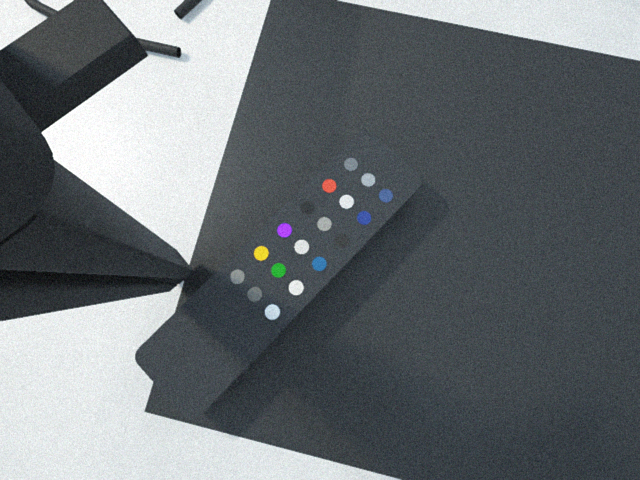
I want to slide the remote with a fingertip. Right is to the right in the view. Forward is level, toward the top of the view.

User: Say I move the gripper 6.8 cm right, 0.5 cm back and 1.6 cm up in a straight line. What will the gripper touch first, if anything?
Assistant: The remote
